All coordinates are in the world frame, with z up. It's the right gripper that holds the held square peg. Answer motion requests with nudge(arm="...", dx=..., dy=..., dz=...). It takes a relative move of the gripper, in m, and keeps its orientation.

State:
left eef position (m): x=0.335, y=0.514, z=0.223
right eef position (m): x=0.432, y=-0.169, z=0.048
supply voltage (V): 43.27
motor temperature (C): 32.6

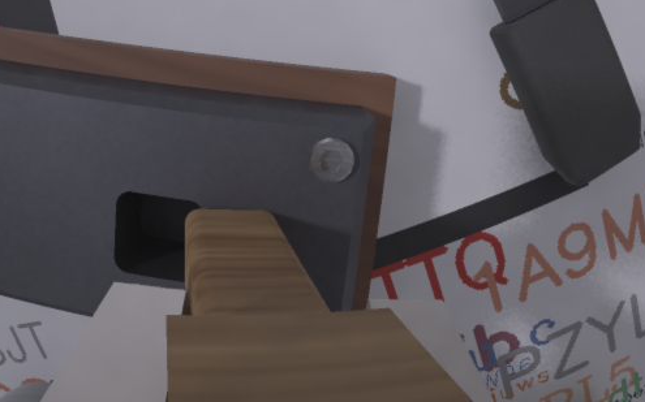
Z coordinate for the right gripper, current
0.048
